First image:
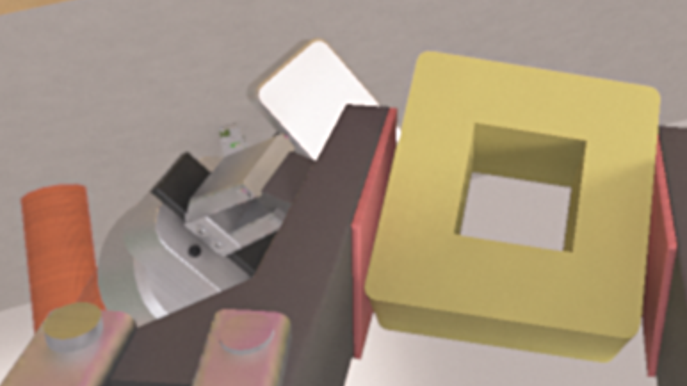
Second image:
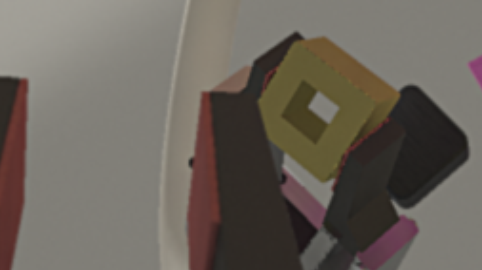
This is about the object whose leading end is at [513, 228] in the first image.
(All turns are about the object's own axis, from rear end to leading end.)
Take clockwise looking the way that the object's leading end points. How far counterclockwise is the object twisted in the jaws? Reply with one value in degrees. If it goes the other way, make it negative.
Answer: -5
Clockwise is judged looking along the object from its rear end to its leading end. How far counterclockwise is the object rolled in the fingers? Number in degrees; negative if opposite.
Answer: -5
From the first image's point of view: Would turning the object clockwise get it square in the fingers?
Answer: No
